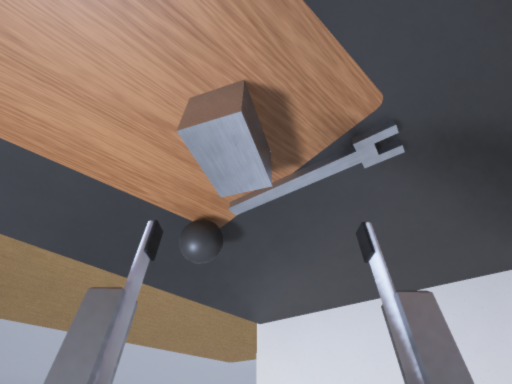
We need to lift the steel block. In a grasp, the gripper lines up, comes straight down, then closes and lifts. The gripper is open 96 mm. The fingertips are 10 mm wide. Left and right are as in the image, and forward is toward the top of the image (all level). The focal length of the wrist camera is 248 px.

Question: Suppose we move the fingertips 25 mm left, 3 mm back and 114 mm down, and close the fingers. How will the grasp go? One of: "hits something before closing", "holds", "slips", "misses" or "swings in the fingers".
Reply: slips

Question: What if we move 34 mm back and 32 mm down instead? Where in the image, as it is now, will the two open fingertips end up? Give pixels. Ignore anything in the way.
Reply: [188, 214] and [330, 215]

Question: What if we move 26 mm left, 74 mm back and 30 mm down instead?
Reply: [165, 247] and [286, 248]

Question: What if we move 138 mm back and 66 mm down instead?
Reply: [213, 248] and [303, 249]

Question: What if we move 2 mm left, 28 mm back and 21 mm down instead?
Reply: [180, 223] and [332, 224]
